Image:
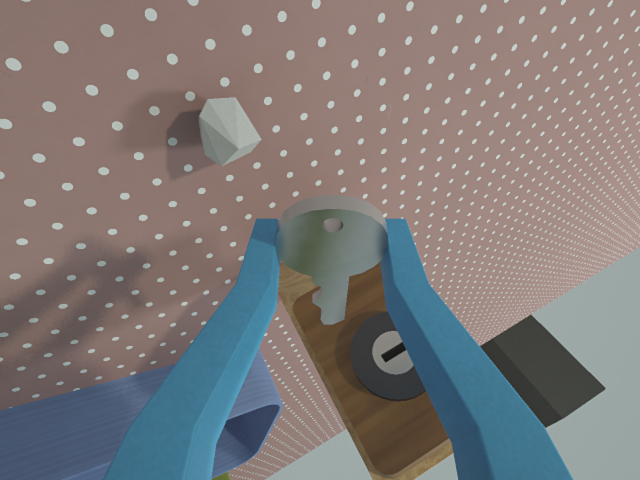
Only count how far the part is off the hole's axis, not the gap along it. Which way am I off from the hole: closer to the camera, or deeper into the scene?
Deeper into the scene.

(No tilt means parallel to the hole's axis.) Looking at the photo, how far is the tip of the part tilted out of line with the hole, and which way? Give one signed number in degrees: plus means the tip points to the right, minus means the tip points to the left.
-11°

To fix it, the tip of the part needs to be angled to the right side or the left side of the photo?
It needs to be angled to the right side.

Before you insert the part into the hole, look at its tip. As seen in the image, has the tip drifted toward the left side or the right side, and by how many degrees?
The left side, 11 degrees

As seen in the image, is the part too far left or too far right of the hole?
Too far left

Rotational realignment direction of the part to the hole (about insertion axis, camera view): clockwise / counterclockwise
counterclockwise
